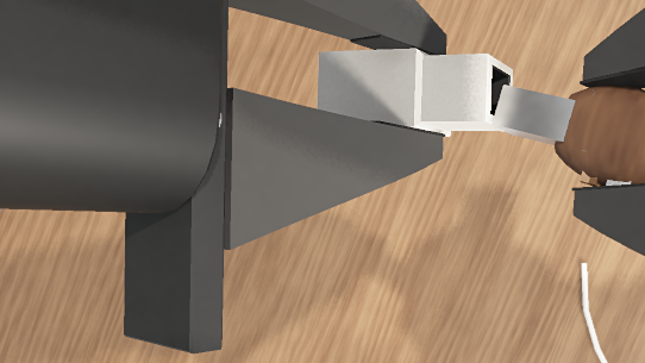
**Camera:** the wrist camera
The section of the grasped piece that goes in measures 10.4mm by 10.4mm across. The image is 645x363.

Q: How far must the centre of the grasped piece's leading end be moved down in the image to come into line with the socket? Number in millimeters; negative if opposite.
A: -4.0

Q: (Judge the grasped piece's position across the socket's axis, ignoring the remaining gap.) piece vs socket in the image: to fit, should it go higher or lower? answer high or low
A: high

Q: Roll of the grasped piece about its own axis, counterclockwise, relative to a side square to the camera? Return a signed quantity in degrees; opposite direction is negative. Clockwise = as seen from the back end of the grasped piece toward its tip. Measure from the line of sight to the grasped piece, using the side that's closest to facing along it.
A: -10

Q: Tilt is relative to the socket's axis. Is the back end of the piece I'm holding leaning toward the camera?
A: Yes.

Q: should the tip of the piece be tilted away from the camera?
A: no

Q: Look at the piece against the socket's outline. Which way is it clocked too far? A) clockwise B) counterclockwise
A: A

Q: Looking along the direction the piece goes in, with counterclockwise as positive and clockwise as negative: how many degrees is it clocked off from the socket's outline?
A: -6°

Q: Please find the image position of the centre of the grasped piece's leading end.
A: (505, 109)

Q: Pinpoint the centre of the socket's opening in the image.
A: (500, 94)

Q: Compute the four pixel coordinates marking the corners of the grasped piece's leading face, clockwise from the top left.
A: (502, 85), (518, 97), (508, 132), (491, 123)

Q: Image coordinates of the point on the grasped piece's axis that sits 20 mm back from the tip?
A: (574, 126)

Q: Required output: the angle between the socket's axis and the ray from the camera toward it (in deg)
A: 68 degrees

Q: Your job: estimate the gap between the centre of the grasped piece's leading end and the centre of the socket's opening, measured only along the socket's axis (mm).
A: 1.6 mm

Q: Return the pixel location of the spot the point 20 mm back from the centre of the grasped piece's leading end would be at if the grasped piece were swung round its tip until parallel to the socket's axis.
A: (579, 109)
